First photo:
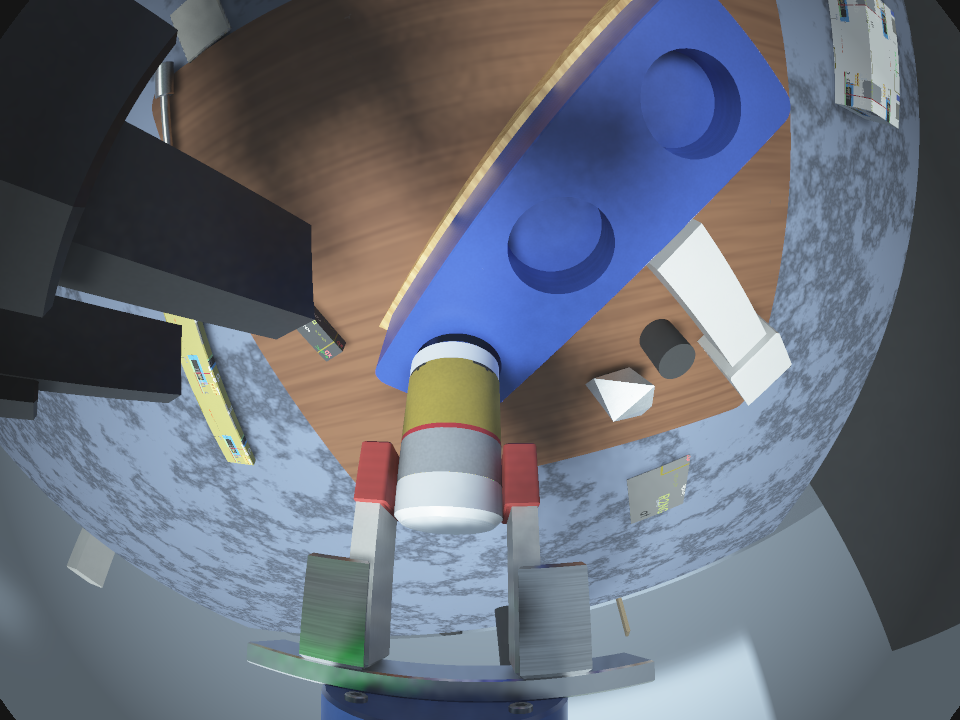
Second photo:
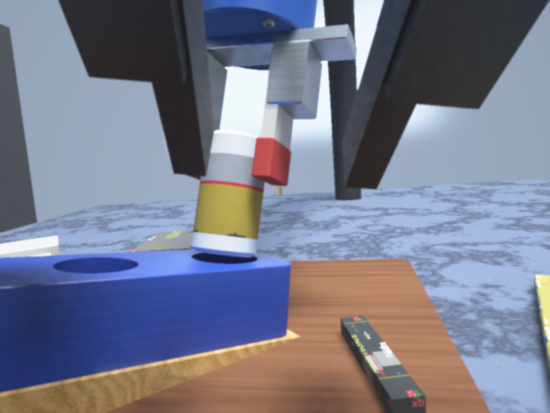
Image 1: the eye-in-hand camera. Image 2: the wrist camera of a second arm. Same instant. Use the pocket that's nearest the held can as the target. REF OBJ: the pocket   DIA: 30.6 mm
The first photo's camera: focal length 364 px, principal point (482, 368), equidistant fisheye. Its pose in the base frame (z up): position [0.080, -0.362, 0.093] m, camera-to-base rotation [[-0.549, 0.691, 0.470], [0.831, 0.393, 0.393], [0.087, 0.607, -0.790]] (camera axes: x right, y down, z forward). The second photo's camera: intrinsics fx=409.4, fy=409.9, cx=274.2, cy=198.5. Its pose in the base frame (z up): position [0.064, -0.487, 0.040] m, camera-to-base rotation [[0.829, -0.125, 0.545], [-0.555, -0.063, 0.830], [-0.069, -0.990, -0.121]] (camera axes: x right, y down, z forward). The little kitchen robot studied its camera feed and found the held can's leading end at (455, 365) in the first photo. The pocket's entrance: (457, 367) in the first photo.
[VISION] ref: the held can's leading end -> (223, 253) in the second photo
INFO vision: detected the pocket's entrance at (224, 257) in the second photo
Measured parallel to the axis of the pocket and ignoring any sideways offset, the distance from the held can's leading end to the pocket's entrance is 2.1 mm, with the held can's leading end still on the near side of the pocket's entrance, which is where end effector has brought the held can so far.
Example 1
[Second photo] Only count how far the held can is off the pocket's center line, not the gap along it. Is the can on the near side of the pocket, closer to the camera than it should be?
Yes
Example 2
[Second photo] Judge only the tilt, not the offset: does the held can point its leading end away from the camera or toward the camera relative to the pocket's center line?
toward
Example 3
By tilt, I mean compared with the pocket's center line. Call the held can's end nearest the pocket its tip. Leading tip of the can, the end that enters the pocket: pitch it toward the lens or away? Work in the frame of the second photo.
Away
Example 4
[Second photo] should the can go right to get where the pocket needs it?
yes
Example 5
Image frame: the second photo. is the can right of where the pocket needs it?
no
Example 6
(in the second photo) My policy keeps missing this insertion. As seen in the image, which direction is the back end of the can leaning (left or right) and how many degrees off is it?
Right, 4 degrees
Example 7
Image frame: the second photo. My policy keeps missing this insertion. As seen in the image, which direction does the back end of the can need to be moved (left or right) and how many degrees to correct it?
Left, 4 degrees
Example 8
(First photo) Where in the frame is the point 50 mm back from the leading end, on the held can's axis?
(448, 511)
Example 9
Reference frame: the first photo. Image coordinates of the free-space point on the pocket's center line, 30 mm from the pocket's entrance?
(453, 438)
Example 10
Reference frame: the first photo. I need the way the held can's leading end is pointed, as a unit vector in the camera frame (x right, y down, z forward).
[0.00, -0.81, 0.59]
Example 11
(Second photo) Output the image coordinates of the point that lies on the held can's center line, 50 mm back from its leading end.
(237, 146)
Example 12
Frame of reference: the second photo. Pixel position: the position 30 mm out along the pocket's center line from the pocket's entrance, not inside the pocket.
(228, 192)
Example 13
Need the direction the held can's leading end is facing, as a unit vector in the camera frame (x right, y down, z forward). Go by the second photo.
[-0.12, 0.99, -0.11]
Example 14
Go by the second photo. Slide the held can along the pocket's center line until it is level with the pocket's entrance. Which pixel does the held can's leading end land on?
(223, 258)
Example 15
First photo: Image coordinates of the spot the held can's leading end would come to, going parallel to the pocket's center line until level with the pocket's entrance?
(455, 361)
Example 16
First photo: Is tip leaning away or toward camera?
toward
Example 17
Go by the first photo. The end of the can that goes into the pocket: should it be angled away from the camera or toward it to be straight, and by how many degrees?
Away from the camera, 9°
